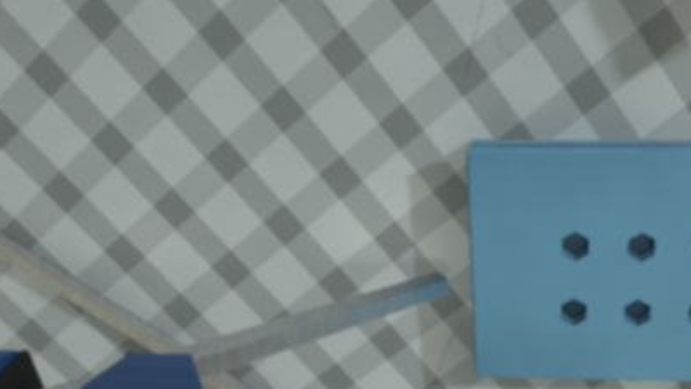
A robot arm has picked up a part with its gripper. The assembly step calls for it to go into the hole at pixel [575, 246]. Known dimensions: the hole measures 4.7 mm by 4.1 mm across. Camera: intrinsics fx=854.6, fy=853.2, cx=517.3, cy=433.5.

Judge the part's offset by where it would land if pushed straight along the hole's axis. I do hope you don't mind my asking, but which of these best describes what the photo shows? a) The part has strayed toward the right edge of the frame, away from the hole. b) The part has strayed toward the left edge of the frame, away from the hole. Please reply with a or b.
b
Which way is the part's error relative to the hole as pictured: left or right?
Left
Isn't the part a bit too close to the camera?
No
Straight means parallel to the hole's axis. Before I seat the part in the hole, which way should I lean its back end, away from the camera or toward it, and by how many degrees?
Away from the camera, by 2.1 degrees.
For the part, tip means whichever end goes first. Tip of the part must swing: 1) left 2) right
1
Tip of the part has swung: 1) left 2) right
2
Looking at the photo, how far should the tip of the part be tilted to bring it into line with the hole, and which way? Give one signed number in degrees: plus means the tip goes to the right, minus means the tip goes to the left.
-26.4°
